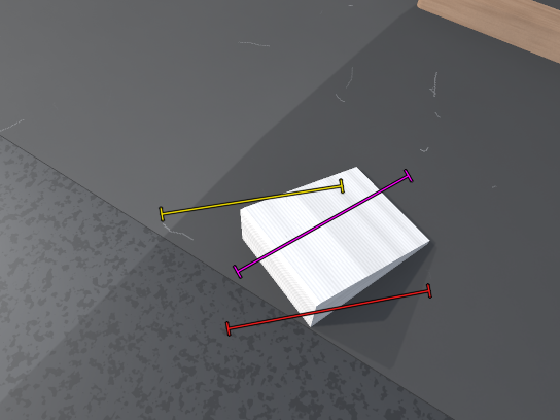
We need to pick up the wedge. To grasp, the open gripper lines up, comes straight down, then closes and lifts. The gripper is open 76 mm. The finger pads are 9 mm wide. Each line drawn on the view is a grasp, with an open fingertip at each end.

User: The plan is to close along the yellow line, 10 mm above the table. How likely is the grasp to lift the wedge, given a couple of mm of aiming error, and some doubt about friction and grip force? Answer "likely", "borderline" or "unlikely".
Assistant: unlikely
